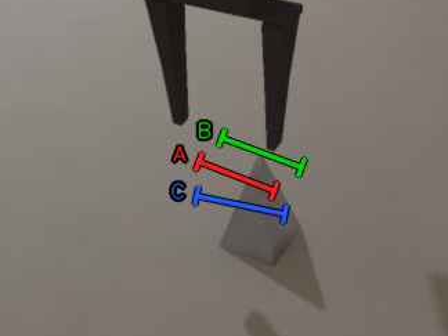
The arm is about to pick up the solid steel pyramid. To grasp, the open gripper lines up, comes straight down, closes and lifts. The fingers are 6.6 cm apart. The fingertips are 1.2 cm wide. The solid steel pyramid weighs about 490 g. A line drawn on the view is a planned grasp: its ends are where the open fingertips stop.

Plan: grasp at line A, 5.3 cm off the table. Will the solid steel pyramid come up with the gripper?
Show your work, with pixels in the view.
Open fingertips: (198, 161) and (274, 190)
Way in: clear.
The fingers overlap it by 2.6 cm from their tips.
Width at the pads: 1.7 cm
Once gripped, the pads press on it about 15° from head-on.
Weight: about 490 g
Center of mass: (260, 217), 0.1 cm horizontally from the middle of where it's gripped
The pads can hold that.
Answer: Yes
